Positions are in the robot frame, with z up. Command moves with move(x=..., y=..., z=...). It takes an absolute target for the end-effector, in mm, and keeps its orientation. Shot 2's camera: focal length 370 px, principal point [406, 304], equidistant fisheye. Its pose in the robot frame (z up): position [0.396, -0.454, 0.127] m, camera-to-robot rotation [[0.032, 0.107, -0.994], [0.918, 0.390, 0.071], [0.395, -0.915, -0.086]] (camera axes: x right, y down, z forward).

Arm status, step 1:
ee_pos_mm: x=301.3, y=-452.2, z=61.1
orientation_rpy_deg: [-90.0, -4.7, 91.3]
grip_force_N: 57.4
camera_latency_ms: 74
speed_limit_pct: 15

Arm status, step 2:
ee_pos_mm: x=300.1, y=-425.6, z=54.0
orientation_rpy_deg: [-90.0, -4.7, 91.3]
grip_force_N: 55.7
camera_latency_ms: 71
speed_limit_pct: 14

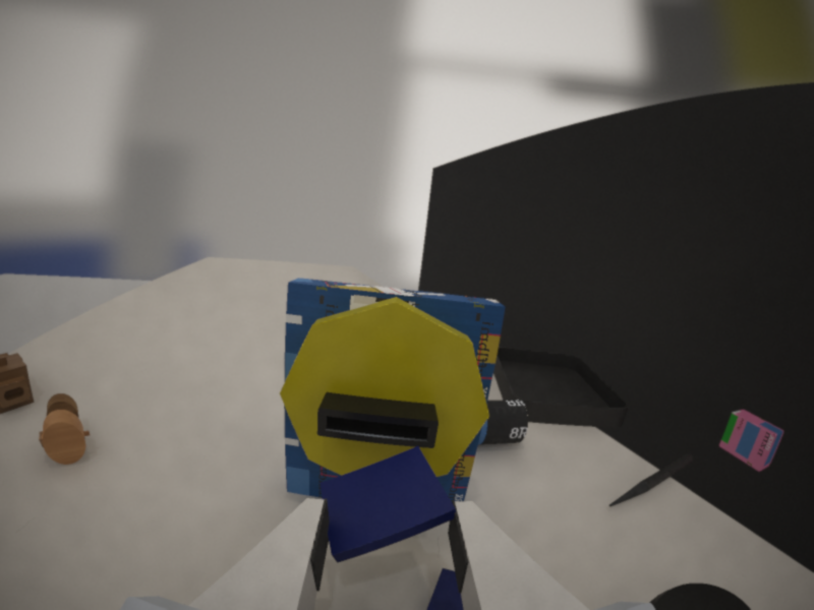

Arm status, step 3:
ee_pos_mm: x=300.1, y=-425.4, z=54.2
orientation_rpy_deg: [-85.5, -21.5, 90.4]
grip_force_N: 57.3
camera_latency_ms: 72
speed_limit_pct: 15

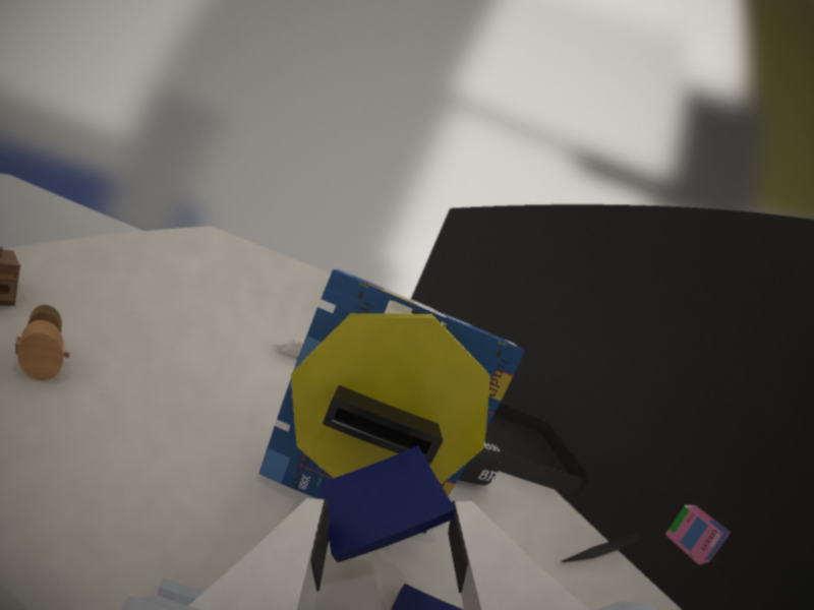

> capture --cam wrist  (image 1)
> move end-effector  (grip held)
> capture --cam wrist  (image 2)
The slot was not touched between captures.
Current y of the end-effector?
-425.4 mm
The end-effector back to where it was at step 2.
move(x=300.1, y=-425.6, z=54.0)
